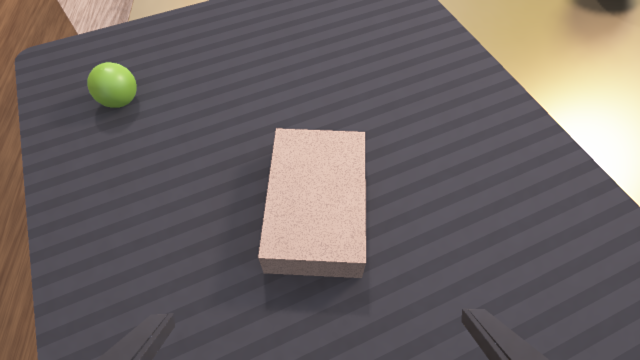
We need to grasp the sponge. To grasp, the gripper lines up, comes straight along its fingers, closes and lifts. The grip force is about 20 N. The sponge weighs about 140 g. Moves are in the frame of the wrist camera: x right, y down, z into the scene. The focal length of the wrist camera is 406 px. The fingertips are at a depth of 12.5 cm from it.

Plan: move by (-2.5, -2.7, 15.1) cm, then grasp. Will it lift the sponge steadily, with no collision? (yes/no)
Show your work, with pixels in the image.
Open fingertips: (217, 202) and (347, 201)
Their height above the table: 1.4 cm
Way in: a finger hits the sponge at (350, 209).
Answer: no

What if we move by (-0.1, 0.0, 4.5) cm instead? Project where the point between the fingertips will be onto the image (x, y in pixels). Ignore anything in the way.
(315, 281)

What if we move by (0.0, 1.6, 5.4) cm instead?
(319, 312)

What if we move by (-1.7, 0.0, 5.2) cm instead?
(280, 276)

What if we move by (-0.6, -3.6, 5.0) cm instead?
(306, 195)

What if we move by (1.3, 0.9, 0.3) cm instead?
(360, 342)

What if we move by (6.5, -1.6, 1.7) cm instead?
(504, 255)

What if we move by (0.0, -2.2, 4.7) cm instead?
(318, 227)
